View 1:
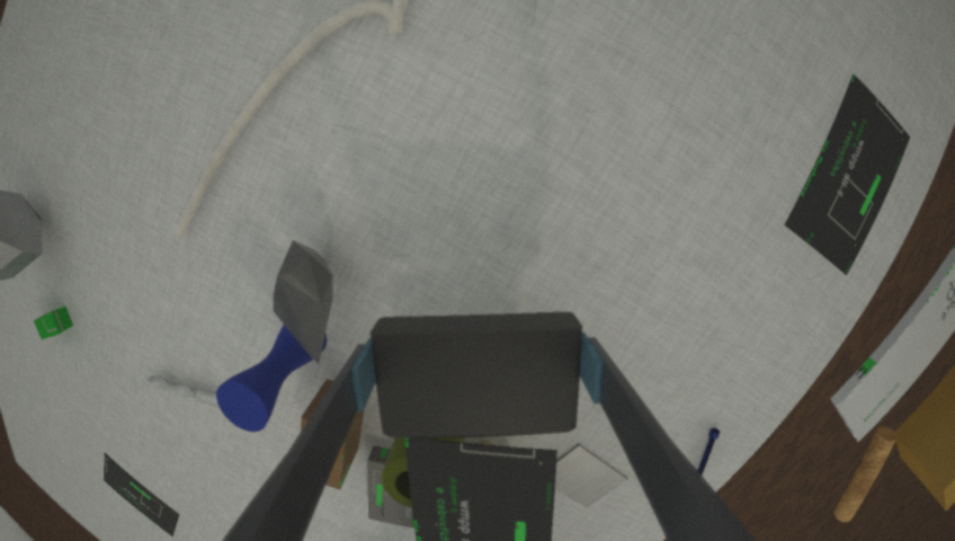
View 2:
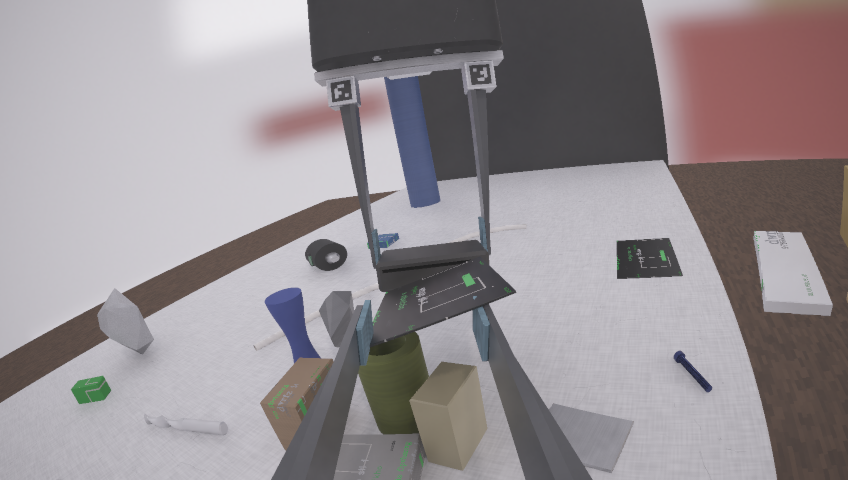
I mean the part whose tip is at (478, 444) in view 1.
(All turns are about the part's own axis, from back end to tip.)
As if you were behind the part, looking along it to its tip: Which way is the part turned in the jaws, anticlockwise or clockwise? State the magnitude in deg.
anticlockwise, 19.3°
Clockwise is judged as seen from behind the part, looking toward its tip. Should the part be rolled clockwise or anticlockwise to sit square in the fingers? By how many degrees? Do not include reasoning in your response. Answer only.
clockwise, 19.3°
